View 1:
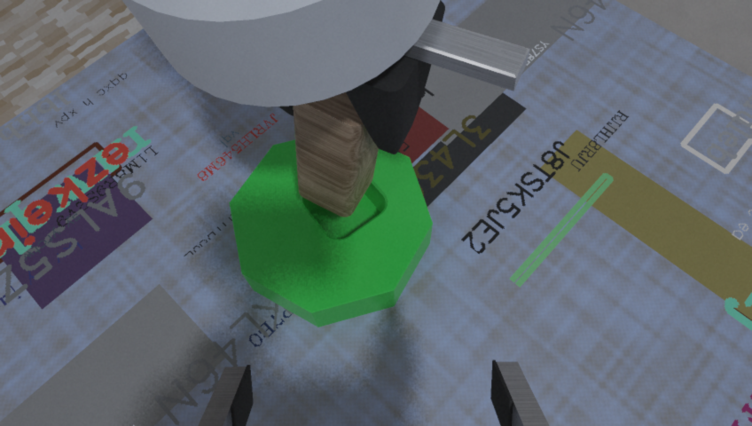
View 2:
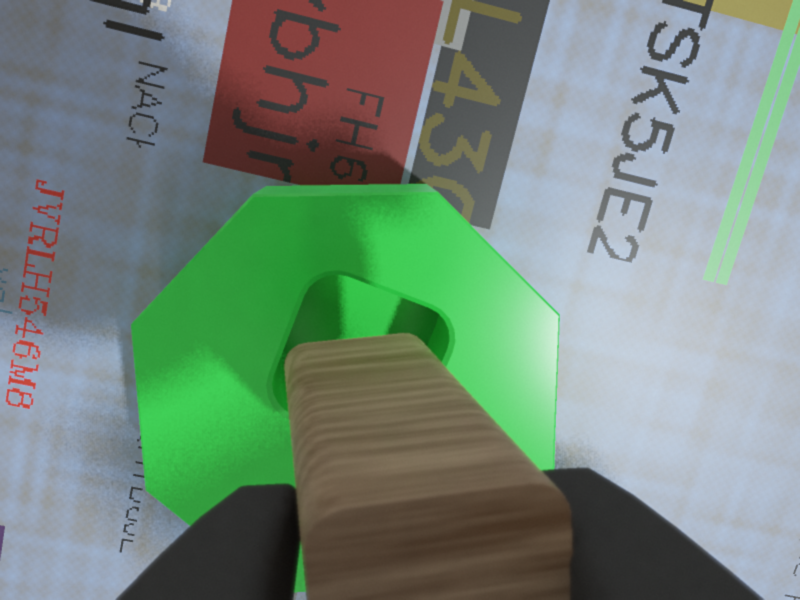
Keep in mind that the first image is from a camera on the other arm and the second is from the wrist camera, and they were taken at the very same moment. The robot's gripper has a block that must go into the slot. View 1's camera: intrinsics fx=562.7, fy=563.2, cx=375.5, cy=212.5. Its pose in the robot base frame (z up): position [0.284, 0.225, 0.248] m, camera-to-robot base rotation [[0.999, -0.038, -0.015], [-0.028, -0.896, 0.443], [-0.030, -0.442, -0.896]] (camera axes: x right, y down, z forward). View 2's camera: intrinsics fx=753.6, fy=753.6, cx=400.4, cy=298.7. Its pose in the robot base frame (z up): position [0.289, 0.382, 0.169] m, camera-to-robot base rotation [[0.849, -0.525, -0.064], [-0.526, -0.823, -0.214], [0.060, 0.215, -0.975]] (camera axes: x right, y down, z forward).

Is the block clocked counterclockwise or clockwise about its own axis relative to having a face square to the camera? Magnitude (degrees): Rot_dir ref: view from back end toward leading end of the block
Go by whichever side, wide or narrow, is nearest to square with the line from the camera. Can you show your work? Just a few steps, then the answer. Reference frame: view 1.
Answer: Across its leading end, its midline runs from (310, 170) to (362, 196)
Square to the camera, that would run from (306, 181) to (366, 185)
So it's rolled about 25° clockwise
Final answer: Clockwise, 25°

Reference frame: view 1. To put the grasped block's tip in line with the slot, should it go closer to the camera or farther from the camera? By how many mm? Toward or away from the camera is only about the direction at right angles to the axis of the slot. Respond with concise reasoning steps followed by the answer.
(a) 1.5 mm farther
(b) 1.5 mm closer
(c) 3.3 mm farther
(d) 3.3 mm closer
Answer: View 1: leading end at (336, 183), slot at (343, 199)
View 2: leading end at (359, 406), slot at (360, 363)
Let g be the gap along the axis, d the offset away from view 1's camera, and s the offset to the right in view 1
s ≈ -1.8 mm
In view 1 it looks 7.2 mm out along the axis: 0.47 g + 0.88 d + 0.01 s = 7.2
In view 2 it looks 7.7 mm out along the axis: 0.3 g - 0.73 d - 0.62 s = 7.7
Solving: g = 18.2 mm, d = -1.5 mm
Final answer: a

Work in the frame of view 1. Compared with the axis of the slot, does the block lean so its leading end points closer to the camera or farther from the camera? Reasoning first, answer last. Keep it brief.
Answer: If it were straight, the block would be seen about 30° from end-on
It's seen about 28° from end-on
Its back end leans 30 - 28 = 2° closer to the camera, so its leading end points farther from the camera
Final answer: Farther

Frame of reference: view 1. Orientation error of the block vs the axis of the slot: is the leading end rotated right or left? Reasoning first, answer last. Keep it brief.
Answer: Leading end at (336, 183)
50 mm back along its center line: (340, 114)
If it were straight, that would be at (322, 111)
The difference has a component of 17.4 px right
At about 2.93 px/mm, that's 17.4 / 2.93 = 5.9 mm
Its back end leans asin(5.9 / 50) = 7° that way, so its leading end points left
Final answer: Left

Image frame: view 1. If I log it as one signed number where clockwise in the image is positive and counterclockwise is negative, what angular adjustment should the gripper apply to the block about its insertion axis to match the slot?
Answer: 25°

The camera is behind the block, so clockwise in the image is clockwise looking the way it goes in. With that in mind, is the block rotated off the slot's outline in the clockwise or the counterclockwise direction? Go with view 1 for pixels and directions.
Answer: It's rotated off in the counterclockwise direction.
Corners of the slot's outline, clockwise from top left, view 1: (296, 194), (350, 158), (391, 204), (336, 243)
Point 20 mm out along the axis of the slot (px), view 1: (339, 177)
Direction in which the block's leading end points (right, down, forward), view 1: [-0.09, 0.42, 0.90]
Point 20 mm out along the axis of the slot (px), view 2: (361, 397)
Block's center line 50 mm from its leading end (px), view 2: (413, 538)
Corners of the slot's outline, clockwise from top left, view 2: (315, 265), (460, 320), (403, 455), (262, 405)
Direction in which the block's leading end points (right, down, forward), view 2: [-0.18, -0.17, 0.97]
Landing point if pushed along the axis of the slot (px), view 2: (359, 374)
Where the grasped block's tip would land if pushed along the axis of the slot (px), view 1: (340, 203)

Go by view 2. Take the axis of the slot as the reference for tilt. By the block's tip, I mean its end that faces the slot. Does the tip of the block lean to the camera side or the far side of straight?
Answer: It leans to the far side, by 3°.

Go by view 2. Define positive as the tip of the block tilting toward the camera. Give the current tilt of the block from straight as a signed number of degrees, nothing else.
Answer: -3

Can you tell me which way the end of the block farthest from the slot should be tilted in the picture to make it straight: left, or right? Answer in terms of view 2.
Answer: Left
